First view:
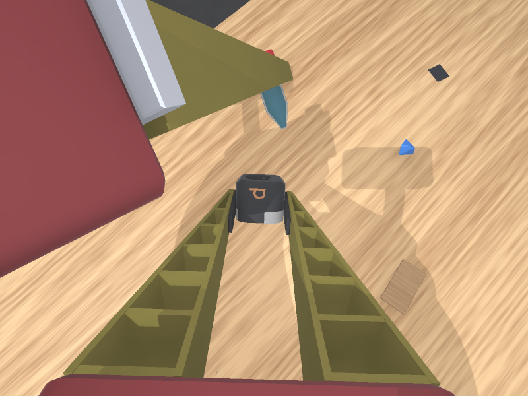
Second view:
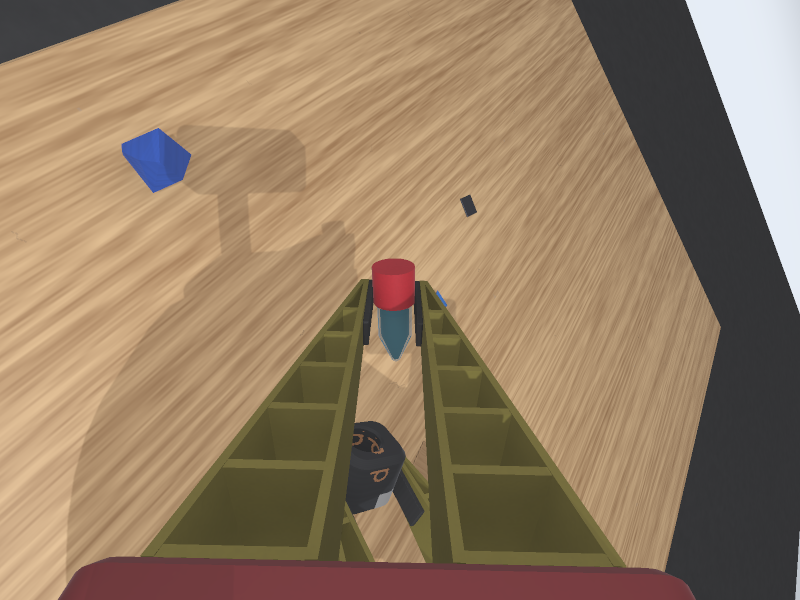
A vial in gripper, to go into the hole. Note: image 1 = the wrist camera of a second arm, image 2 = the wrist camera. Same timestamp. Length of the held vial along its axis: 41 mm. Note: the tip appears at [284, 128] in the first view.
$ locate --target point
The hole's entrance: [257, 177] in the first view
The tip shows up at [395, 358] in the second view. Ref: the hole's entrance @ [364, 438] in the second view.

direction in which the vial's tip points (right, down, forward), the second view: [0.02, 0.89, 0.46]
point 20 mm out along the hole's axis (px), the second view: [380, 393]

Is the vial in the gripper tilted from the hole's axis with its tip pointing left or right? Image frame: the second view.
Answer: right

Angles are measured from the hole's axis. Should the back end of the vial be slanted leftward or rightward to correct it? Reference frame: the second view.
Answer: It should be slanted rightward.
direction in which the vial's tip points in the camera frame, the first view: [0.34, 0.91, 0.22]
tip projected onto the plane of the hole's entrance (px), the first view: [281, 173]

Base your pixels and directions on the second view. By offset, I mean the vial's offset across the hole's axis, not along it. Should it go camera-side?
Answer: Yes.

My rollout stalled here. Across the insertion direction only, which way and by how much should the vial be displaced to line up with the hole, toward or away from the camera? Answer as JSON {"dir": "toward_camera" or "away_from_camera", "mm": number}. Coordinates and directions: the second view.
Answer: {"dir": "toward_camera", "mm": 20}
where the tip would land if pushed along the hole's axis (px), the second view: [376, 413]

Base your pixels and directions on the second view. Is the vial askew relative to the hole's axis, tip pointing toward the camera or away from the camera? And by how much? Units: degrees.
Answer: away, 15°

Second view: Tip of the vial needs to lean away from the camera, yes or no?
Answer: No
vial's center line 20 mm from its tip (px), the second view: [394, 316]
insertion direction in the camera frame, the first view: [-0.04, 0.96, 0.26]
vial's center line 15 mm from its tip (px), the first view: [275, 103]
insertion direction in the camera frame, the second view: [-0.32, 0.91, 0.26]
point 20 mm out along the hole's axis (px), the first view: [259, 140]

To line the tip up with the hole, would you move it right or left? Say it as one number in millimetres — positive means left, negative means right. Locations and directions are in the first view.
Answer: +14
